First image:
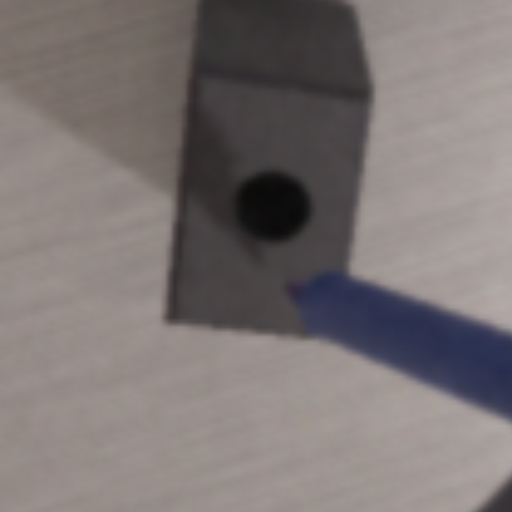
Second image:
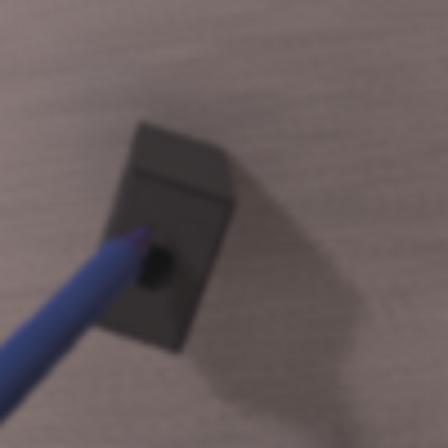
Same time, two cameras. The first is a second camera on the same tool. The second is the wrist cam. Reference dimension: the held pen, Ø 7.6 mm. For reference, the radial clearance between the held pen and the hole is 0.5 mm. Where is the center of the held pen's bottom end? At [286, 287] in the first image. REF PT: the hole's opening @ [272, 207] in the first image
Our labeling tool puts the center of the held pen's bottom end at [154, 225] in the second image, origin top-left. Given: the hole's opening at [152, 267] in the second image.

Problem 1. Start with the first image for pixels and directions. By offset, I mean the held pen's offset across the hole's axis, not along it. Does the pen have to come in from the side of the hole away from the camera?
Yes
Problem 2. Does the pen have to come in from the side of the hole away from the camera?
Yes
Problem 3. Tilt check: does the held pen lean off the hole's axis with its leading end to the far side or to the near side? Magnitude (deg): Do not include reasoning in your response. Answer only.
12 degrees to the far side
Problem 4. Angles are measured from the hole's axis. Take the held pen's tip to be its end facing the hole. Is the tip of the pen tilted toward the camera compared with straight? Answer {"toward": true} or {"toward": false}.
{"toward": false}
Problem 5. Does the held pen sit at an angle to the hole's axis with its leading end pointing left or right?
Left
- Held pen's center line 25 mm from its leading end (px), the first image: [366, 318]
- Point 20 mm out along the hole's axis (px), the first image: [274, 266]
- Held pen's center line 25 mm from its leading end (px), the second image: [96, 286]
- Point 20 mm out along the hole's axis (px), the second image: [149, 304]
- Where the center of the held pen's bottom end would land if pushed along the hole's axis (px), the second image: [154, 220]
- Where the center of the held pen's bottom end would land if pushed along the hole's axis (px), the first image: [285, 277]
